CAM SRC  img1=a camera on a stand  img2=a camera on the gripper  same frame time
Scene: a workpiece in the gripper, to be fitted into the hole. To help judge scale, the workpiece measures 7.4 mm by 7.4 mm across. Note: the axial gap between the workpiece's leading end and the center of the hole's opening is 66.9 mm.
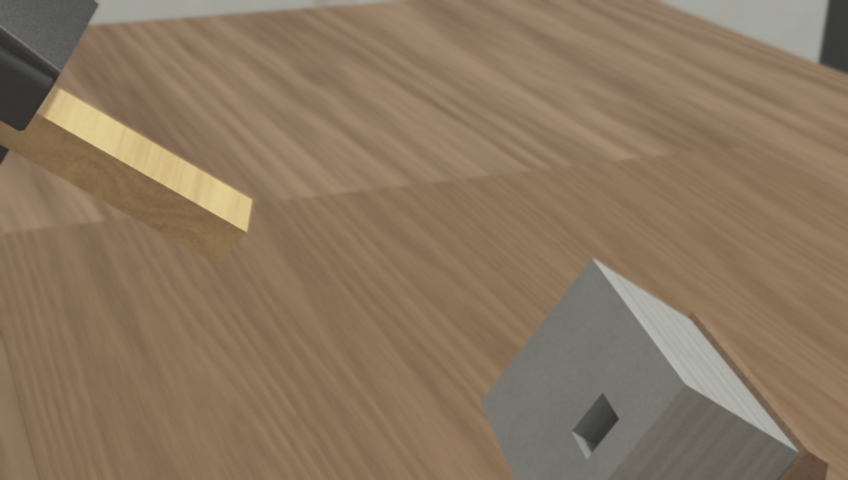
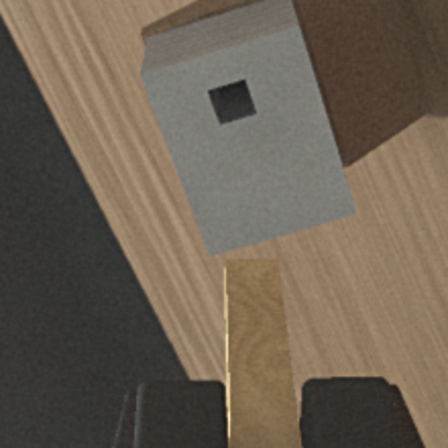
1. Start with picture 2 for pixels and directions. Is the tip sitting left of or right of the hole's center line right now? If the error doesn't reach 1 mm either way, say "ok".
right

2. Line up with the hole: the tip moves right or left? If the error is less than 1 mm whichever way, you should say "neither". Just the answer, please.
left
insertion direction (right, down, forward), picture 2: [-0.01, -0.36, 0.93]
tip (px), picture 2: (251, 281)

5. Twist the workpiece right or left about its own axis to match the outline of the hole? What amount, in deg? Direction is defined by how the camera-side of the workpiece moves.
left, 18°

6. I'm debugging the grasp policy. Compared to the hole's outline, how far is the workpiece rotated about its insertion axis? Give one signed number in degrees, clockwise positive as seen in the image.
18°
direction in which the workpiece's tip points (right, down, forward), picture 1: [0.79, 0.48, 0.38]
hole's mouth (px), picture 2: (232, 102)
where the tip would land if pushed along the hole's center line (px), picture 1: (590, 431)
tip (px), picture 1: (235, 232)
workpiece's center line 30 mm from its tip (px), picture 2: (262, 436)

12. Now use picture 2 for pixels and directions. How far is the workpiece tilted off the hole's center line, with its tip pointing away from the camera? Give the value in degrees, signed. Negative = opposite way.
0
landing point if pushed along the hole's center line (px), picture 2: (238, 100)
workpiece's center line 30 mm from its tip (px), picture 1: (43, 123)
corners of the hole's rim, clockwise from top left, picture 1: (602, 392), (619, 419), (586, 459), (571, 431)
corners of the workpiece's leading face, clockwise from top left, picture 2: (225, 258), (278, 258), (276, 303), (225, 303)
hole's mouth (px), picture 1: (594, 425)
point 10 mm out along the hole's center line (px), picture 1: (547, 398)

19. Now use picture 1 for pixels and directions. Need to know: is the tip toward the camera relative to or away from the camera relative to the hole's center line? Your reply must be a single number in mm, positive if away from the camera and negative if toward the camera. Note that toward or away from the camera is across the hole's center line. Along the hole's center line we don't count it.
0.3

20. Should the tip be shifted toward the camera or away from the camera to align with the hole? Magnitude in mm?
toward, 0.3 mm

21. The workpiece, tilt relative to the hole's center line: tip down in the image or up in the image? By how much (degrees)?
0°
